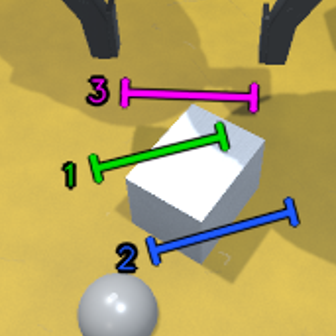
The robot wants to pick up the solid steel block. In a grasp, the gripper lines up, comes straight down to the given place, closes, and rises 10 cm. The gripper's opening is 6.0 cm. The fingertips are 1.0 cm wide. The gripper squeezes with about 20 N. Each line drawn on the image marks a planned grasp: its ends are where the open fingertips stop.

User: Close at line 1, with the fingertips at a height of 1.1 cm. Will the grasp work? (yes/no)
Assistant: no
